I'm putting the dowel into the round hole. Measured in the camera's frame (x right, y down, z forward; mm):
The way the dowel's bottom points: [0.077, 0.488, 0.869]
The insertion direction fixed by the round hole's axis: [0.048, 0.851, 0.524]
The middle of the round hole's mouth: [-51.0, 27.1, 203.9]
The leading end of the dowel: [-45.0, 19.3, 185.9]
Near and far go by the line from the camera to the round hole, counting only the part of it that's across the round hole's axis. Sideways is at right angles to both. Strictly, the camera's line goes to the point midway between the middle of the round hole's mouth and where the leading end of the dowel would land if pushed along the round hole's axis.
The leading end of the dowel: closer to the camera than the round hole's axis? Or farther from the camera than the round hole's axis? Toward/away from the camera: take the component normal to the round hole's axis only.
Closer
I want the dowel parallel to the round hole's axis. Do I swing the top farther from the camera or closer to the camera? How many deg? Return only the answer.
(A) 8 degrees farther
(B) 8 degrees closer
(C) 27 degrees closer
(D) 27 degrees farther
D
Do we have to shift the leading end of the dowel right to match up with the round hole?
No
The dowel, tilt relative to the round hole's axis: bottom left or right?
Right
